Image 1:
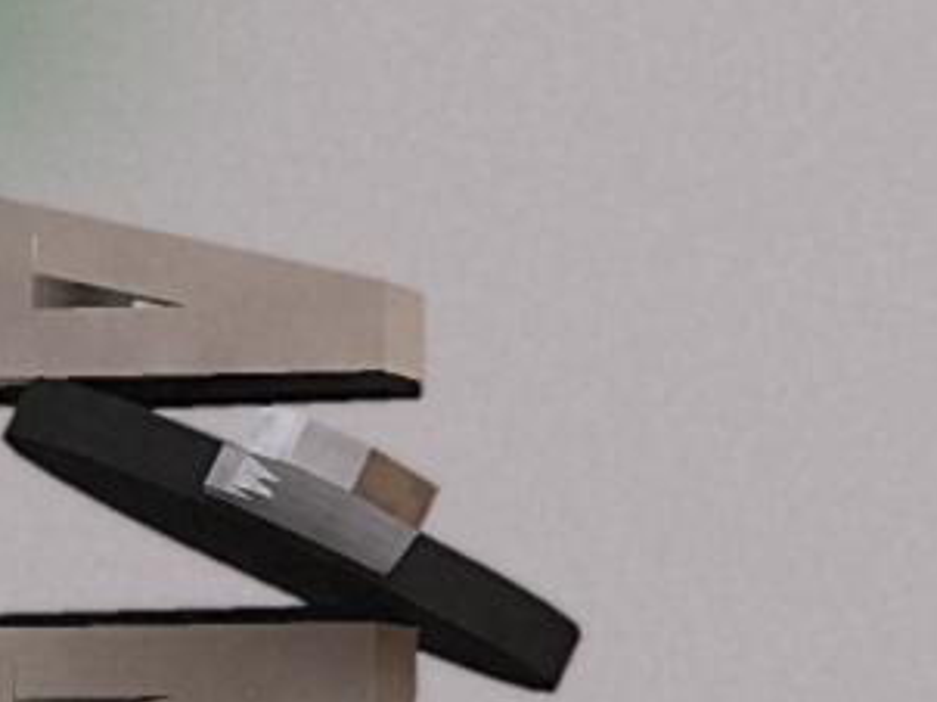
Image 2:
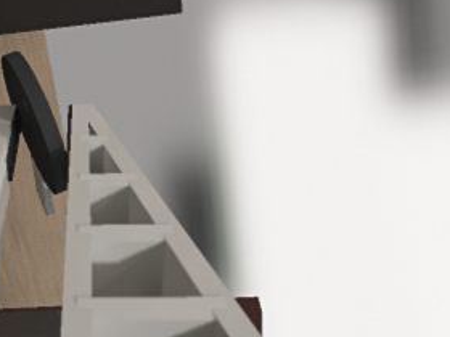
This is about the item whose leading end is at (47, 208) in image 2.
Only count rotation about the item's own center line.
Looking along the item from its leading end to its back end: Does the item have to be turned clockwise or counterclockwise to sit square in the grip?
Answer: Counterclockwise
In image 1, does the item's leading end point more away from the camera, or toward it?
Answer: Toward
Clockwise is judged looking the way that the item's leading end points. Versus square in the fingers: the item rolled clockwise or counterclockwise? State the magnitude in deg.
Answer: 24° counterclockwise
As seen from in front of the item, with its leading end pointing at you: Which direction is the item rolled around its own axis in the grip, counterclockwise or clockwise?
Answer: Clockwise
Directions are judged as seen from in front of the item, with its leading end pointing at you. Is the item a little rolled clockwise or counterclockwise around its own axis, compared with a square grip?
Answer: Clockwise
